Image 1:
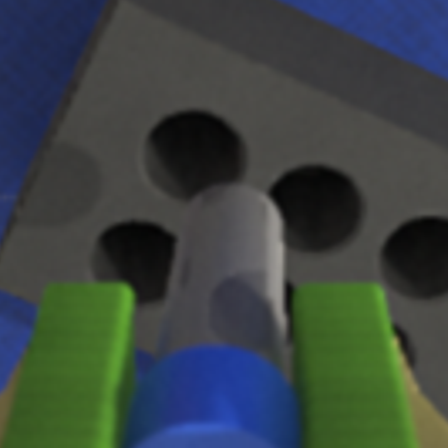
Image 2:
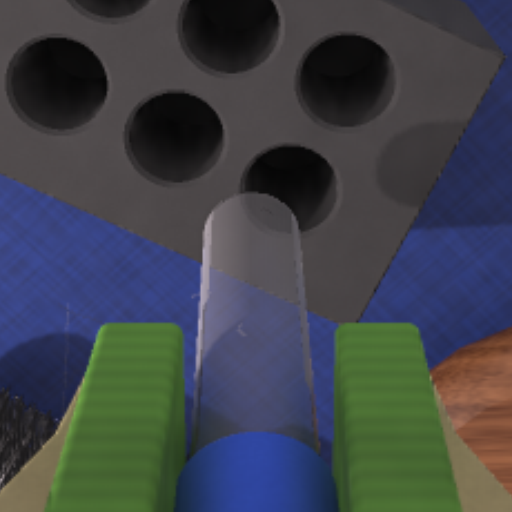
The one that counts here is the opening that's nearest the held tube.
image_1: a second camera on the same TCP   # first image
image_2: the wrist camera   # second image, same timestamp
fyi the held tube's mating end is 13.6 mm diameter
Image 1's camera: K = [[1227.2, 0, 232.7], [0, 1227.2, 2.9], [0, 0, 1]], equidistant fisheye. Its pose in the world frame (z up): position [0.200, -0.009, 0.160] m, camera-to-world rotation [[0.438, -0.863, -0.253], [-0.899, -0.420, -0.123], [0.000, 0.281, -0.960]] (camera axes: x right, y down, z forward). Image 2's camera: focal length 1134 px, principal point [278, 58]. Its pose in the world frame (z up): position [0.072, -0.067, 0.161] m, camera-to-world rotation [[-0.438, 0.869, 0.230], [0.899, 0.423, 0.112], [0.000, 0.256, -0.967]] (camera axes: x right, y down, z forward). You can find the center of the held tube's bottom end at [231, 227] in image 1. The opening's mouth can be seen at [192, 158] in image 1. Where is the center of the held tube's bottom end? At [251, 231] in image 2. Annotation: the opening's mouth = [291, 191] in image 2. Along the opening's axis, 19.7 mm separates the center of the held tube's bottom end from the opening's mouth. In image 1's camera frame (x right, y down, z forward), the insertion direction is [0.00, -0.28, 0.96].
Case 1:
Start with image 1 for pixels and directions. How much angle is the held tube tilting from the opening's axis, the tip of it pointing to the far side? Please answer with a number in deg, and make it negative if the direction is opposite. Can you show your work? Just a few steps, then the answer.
If it were straight, the held tube would be seen about 27° from end-on
It's seen about 21° from end-on
Its back end leans 27 - 21 = 6° to the near side, so its tip points to the far side
So: 6
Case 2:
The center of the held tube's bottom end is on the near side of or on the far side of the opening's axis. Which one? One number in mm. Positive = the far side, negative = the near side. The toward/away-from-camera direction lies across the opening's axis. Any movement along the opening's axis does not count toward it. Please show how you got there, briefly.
Image 1: tip at [231, 227], opening at [192, 158]
Image 2: tip at [251, 231], opening at [291, 191]
Let g be the gap along the axis, d the offset away from image 1's camera, and s the offset to the right in image 1
s ≈ 5.9 mm
In image 1 it looks 9.0 mm out along the axis: 0.4 g + 0.92 d - 0.04 s = 9.0
In image 2 it looks 5.5 mm out along the axis: 0.37 g - 0.93 d - 0.07 s = 5.5
Solving: g = 19.7 mm, d = 1.5 mm
So: 1.5
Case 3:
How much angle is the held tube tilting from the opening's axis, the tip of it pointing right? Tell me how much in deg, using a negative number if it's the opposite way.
2
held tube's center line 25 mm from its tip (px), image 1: [224, 302]
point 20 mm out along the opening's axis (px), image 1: [187, 217]
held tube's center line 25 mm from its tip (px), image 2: [253, 333]
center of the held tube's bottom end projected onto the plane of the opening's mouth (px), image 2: [254, 181]
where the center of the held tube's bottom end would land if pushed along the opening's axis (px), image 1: [231, 169]
